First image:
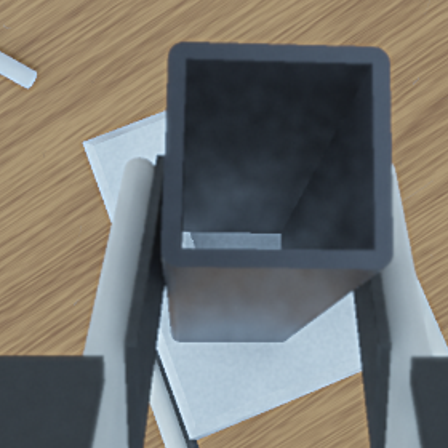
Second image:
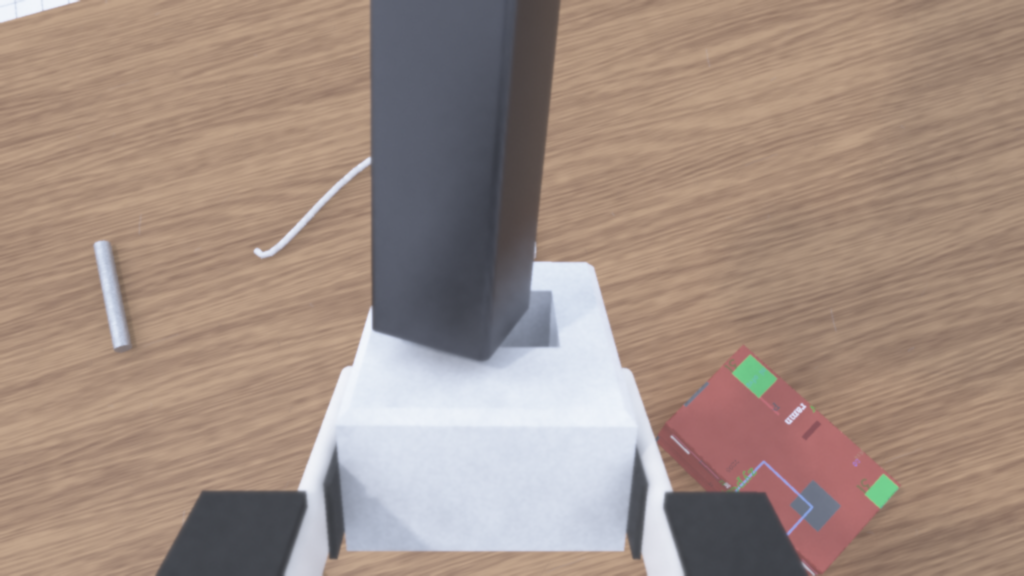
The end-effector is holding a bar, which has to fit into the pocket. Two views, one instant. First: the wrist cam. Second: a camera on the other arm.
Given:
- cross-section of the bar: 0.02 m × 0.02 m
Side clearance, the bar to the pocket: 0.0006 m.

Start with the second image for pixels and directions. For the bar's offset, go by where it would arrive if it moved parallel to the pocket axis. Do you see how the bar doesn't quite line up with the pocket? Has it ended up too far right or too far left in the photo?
It's ended up too far left.

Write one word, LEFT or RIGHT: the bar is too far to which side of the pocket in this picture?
LEFT
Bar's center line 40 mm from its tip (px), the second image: (466, 68)
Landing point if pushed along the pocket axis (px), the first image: (232, 285)
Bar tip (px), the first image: (231, 282)
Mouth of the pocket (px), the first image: (251, 224)

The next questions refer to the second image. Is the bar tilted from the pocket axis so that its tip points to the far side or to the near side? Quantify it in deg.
Far side, 3 degrees

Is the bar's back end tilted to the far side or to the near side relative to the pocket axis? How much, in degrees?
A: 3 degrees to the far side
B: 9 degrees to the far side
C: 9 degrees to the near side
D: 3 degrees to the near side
D
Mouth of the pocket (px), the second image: (495, 316)
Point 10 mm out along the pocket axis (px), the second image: (496, 264)
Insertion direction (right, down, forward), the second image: [-0.02, 0.90, 0.44]
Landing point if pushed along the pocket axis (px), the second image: (453, 341)
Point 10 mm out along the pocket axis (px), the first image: (250, 214)

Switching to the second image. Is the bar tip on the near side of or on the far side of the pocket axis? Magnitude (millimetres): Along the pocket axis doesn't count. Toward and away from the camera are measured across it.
Near side, 8.6 mm

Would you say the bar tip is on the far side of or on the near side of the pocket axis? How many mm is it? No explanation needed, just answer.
Near side, 8.6 mm
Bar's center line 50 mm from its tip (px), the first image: (245, 243)

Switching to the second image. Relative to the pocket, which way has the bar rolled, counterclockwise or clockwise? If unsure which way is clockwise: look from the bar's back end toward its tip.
Clockwise

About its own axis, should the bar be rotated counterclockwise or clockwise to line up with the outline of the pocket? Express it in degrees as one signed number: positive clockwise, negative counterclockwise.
-22
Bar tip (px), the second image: (453, 316)
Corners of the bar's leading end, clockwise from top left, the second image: (367, 329), (425, 277), (531, 304), (486, 363)

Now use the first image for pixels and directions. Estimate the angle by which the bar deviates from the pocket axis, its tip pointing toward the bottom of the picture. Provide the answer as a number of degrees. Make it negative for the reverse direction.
-1

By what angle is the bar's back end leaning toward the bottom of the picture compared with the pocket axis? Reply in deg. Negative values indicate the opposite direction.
1

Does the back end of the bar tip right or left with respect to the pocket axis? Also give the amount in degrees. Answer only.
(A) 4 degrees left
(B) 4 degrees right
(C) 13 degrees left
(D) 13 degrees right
B

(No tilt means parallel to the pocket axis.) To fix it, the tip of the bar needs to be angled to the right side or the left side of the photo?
It needs to be angled to the right side.
